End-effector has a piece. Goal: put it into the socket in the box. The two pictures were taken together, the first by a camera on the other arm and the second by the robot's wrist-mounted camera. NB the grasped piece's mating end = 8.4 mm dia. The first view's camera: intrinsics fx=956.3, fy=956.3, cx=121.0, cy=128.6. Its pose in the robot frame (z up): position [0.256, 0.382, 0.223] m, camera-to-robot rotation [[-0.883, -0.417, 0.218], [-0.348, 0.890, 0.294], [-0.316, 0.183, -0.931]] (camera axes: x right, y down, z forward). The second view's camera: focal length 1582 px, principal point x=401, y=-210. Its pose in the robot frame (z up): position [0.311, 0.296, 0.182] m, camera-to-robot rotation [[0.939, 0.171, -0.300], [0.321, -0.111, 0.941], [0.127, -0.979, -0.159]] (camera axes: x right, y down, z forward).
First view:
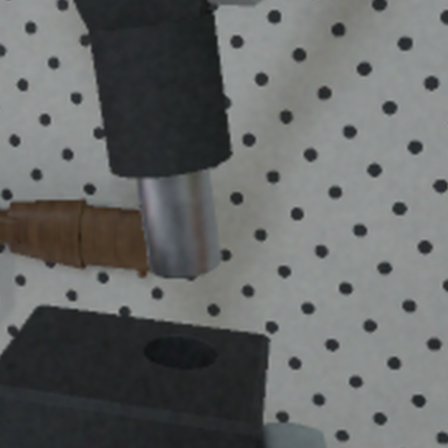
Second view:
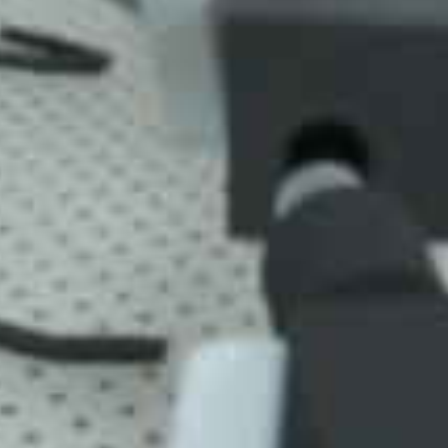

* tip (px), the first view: x=185, y=265
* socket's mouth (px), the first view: x=180, y=350
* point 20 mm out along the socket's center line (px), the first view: x=191, y=188
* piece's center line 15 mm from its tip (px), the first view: x=167, y=139
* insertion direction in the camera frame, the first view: [-0.05, 0.97, 0.22]
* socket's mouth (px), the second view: x=327, y=163
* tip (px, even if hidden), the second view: x=321, y=206
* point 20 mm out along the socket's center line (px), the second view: x=314, y=251
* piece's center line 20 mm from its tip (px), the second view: x=357, y=304
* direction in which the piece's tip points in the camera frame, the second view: [-0.19, -0.13, 0.97]
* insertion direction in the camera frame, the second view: [0.01, -0.14, 0.99]
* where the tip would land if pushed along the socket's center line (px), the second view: x=328, y=162
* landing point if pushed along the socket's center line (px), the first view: x=179, y=351

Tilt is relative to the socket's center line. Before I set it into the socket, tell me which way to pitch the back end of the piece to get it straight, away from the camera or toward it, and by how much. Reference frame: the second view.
Away from the camera by 2.2°

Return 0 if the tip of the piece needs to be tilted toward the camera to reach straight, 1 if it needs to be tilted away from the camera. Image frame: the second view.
0

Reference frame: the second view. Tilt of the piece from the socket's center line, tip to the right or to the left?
left

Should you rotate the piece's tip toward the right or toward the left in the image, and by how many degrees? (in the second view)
Toward the right, 11.3°
